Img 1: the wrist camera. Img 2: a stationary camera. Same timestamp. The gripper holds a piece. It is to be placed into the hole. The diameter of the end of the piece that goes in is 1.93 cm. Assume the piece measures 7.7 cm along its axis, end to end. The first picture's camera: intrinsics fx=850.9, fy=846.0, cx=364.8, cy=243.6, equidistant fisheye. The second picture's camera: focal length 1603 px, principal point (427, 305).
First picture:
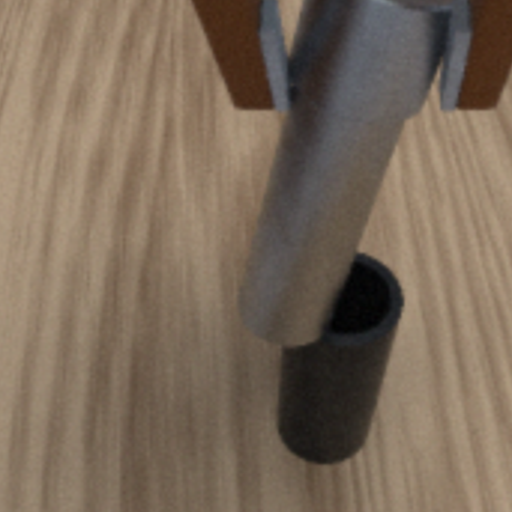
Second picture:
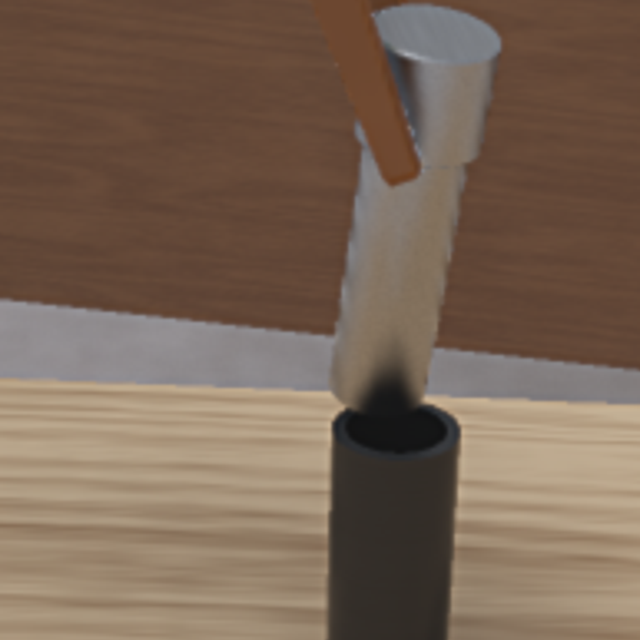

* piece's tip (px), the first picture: (284, 309)
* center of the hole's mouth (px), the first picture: (344, 295)
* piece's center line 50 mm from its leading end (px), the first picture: (346, 111)
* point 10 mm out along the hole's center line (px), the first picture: (349, 266)
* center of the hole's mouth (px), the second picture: (396, 428)
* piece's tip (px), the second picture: (376, 386)
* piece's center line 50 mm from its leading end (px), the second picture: (413, 167)
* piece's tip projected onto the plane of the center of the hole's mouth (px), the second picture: (376, 395)
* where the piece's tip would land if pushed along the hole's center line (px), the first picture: (283, 314)
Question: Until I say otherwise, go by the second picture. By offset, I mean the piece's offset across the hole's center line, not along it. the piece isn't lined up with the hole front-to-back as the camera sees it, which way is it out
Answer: back, away from the camera
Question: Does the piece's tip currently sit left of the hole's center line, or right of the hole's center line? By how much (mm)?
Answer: left, 4.2 mm
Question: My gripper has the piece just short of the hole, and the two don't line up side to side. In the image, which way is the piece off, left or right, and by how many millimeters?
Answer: Left, 4.2 mm
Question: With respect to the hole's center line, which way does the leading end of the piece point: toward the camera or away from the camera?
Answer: away
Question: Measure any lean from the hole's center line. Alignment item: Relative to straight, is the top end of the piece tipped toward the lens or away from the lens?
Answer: The top end is tipped 10° toward the lens.
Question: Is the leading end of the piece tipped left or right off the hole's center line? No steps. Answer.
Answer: left
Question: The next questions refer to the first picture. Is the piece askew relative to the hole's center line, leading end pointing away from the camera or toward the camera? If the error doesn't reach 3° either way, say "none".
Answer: toward
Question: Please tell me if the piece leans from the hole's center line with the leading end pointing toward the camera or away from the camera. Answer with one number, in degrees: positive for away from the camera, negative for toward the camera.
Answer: -8
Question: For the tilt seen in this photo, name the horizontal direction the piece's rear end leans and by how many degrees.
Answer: Right, 8°
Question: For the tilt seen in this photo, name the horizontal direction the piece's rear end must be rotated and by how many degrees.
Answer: Left, 8°
